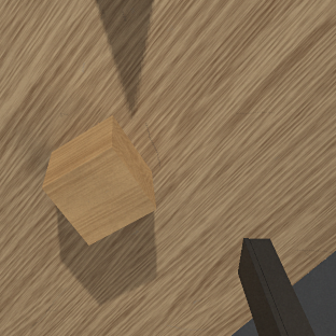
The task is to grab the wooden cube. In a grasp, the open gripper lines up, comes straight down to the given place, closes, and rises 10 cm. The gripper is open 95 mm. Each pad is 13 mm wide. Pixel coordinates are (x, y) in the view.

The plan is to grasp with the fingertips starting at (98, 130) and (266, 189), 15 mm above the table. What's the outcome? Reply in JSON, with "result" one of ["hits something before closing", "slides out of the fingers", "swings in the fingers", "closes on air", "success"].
{"result": "hits something before closing"}
